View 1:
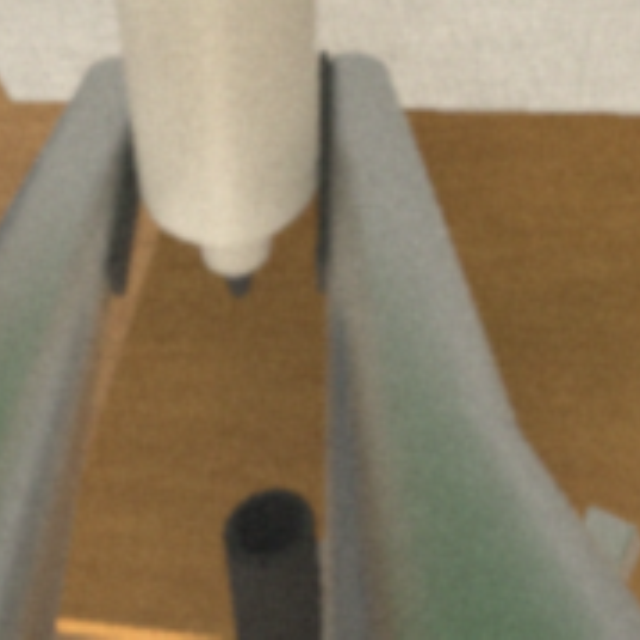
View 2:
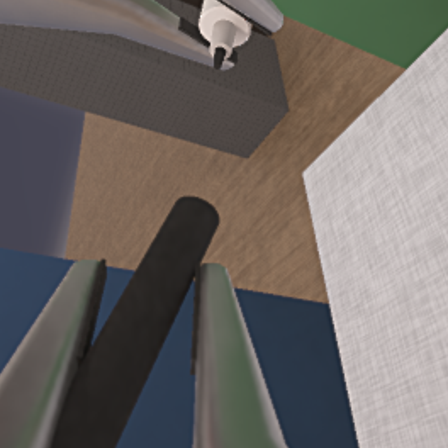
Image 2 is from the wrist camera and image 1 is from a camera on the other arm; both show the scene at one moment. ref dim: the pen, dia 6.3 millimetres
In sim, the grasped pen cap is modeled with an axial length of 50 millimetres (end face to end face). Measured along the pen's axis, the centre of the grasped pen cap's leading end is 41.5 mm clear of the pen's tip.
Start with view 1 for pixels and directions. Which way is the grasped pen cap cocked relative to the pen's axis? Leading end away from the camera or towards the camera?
away
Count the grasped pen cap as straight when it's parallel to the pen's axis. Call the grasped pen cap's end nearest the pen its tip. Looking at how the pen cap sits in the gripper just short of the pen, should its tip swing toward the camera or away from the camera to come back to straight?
Its tip should swing 18.8° toward the camera.
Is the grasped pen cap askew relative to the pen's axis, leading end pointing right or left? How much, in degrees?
left, 2.3°
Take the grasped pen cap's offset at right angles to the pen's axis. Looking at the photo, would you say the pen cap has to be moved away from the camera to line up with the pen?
No
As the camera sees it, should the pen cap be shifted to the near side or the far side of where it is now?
the near side
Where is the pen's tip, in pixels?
(239, 287)
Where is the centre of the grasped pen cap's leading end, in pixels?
(268, 524)
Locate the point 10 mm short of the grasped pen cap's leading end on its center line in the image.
(278, 600)
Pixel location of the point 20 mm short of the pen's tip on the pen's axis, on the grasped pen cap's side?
(250, 421)
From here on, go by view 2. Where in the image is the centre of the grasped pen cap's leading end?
(197, 213)
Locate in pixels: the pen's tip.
(217, 66)
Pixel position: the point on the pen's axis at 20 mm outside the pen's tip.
(205, 129)
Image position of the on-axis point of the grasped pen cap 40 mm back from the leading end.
(99, 401)
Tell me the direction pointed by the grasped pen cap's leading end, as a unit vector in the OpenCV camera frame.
[0.30, -0.59, 0.75]
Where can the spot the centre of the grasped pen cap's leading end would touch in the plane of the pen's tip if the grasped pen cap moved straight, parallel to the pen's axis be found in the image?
(223, 67)
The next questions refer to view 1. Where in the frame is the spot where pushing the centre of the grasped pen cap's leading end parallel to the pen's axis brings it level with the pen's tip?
(251, 274)
